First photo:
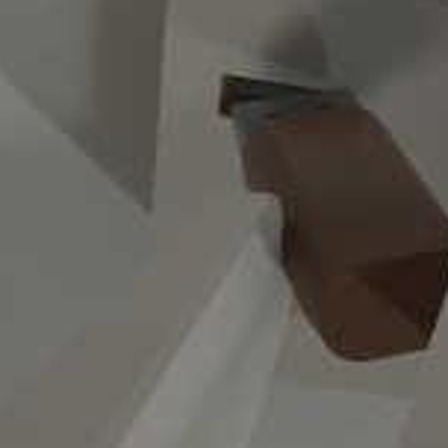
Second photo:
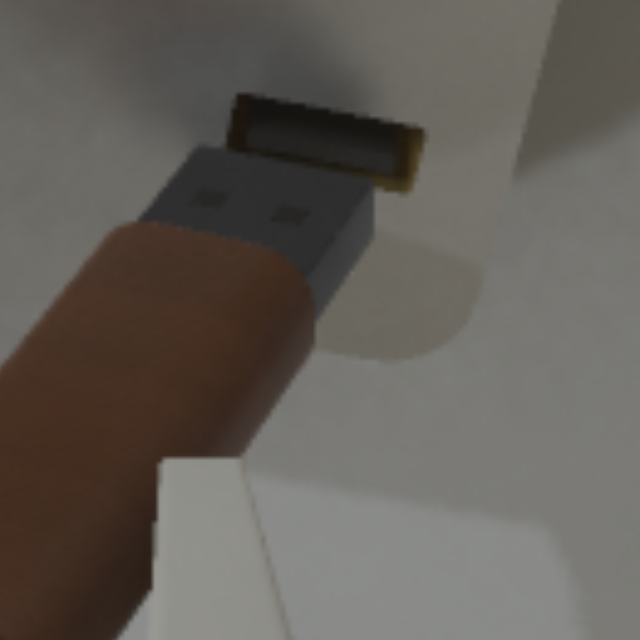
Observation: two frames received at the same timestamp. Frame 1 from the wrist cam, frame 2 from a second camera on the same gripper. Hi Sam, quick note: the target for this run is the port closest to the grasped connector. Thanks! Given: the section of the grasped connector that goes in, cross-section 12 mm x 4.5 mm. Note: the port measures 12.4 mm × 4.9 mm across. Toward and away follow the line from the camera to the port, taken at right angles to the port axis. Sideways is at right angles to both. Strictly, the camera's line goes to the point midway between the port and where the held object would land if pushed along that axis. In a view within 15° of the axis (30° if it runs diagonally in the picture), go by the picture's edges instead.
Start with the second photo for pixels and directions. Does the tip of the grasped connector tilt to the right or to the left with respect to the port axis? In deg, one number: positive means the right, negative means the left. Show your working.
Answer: Tip at [286, 190]
30 mm back along its center line: [81, 466]
If it were straight, that would be at [273, 444]
The difference has a component of 193.1 px to the left
At about 18.23 px/mm, that's 193.1 / 18.23 = 10.6 mm
Its rear end leans asin(10.6 / 30) = 21° that way, so its tip points to the right
Final answer: 21

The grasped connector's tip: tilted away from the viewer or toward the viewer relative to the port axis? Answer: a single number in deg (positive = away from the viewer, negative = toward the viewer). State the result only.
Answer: -7

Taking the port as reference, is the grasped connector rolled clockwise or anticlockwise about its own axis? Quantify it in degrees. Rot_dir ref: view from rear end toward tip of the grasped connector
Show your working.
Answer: Across its tip, its midline runs from [198, 171] to [375, 208]
Matched to the port, that would run from [199, 156] to [374, 224]
So it's rolled about 11° anticlockwise
Final answer: 11 degrees anticlockwise
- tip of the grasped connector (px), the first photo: [292, 115]
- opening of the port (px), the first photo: [279, 104]
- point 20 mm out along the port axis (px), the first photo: [239, 195]
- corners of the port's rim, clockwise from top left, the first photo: [221, 73], [341, 93], [336, 135], [217, 115]
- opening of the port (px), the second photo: [324, 144]
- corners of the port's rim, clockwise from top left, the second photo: [236, 91], [428, 128], [411, 195], [221, 159]
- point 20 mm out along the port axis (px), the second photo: [320, 298]
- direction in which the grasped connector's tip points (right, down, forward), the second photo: [0.38, -0.56, 0.74]
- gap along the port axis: 4.7 mm
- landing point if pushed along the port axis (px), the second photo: [287, 156]
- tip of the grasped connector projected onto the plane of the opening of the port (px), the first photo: [300, 96]
